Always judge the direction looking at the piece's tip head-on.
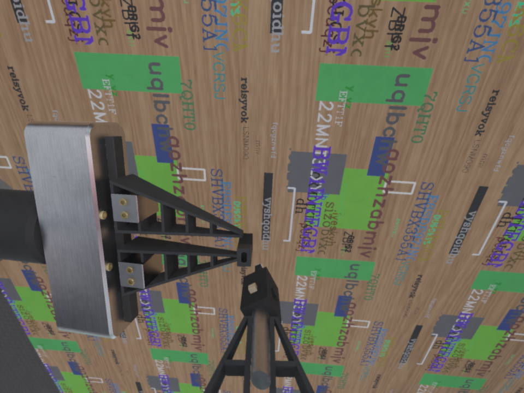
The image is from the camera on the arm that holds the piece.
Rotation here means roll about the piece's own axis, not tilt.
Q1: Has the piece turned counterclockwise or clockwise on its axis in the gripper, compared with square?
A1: clockwise
